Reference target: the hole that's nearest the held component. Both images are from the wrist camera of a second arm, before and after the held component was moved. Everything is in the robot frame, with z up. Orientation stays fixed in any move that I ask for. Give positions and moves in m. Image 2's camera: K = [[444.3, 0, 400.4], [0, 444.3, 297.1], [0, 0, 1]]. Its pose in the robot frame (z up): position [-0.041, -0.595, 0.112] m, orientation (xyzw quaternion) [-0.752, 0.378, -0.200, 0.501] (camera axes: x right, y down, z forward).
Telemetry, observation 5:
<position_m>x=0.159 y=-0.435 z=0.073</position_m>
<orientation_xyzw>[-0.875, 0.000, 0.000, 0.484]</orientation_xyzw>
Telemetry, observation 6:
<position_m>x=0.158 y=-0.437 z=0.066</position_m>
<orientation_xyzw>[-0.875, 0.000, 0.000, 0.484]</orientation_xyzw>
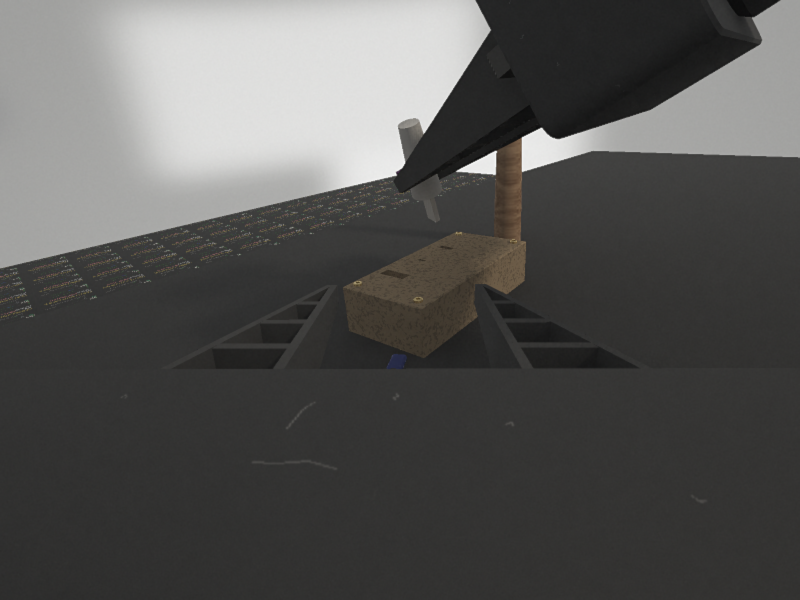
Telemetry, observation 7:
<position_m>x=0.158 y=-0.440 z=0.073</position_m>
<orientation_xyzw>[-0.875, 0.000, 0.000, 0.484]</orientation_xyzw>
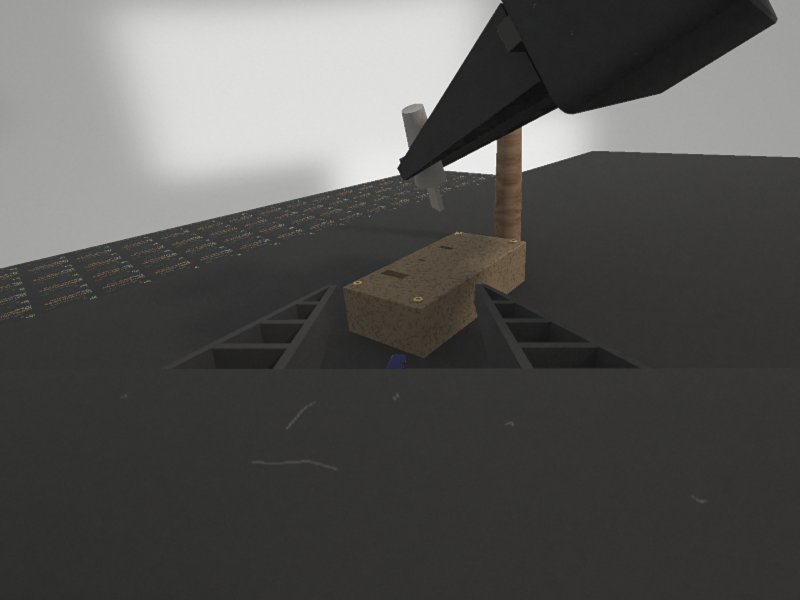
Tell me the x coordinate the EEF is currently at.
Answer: 0.158 m
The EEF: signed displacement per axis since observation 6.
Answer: x=0.000 y=-0.003 z=0.007
